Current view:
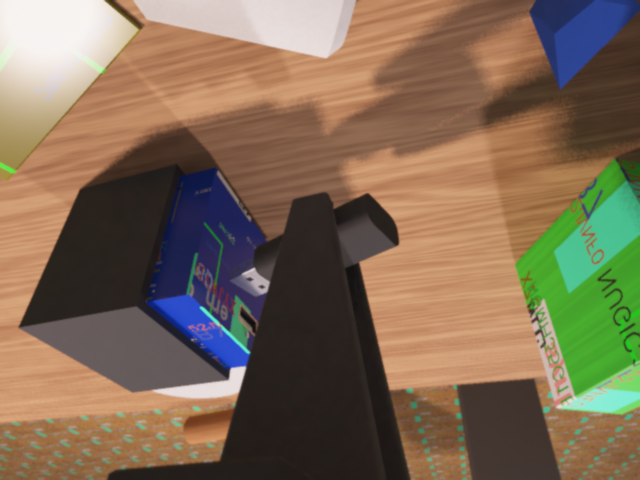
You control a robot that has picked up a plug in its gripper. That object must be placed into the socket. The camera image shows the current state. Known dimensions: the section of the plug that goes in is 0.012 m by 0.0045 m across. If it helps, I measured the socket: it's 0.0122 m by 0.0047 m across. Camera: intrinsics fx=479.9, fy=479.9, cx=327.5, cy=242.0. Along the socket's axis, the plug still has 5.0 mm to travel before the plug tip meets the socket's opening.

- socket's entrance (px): (248, 320)
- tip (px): (243, 283)
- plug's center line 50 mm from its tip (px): (381, 220)
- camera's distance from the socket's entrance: 16.3 cm
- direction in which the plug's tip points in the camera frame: [-0.81, 0.37, 0.46]
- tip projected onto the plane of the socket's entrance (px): (228, 285)
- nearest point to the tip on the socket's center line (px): (261, 318)

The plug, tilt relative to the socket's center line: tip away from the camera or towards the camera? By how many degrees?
away, 14.8°

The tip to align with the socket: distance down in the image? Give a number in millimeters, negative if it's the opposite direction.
12.2

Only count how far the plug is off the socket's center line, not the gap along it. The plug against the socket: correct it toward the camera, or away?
away

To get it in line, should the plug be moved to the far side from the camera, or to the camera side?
To the far side from the camera, 10.3 mm.
